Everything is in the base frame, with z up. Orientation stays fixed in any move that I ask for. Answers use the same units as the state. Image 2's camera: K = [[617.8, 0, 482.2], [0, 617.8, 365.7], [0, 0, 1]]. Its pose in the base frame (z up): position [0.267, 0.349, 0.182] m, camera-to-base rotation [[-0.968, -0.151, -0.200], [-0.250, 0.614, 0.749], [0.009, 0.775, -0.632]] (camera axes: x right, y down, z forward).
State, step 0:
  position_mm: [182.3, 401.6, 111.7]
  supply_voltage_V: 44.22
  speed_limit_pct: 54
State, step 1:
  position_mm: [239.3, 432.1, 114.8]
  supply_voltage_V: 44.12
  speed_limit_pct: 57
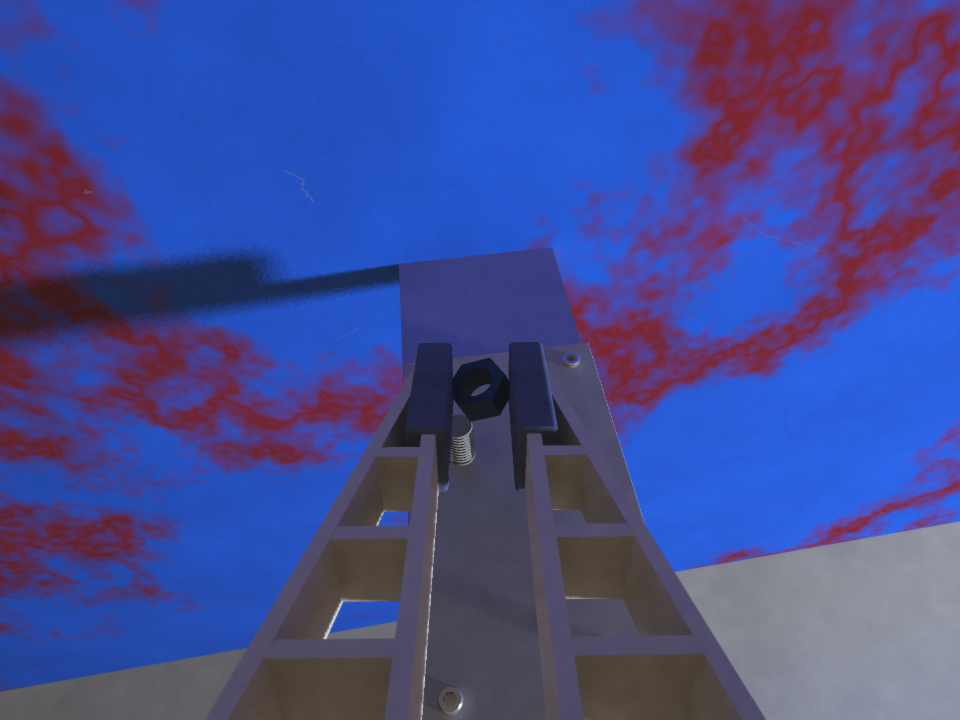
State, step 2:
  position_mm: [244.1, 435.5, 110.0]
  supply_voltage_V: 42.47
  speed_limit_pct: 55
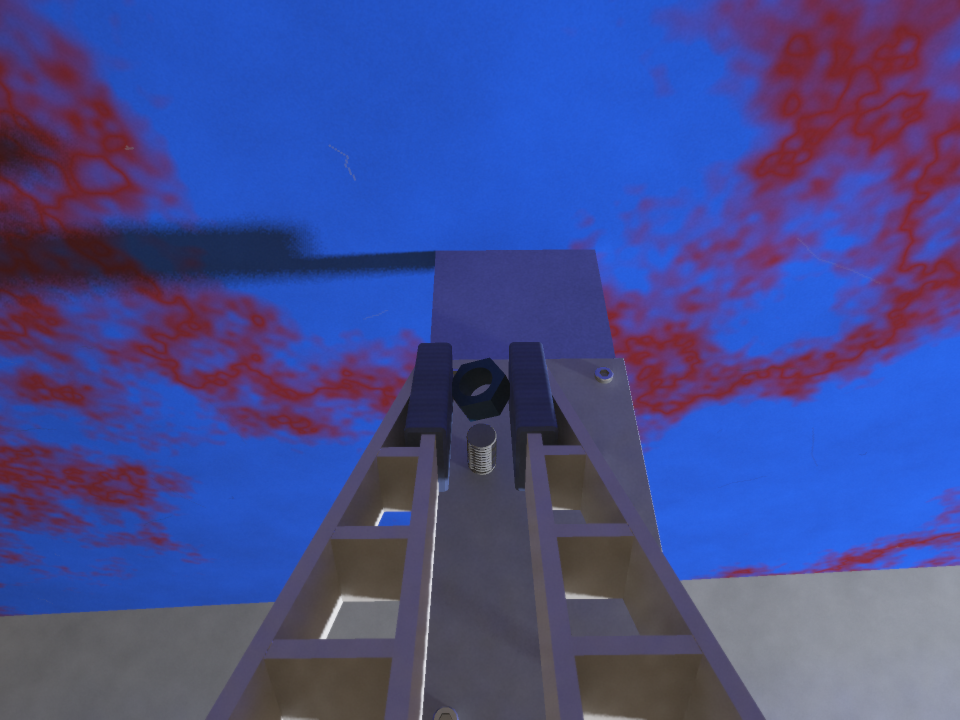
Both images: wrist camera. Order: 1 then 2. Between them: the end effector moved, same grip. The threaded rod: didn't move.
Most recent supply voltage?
42.47 V
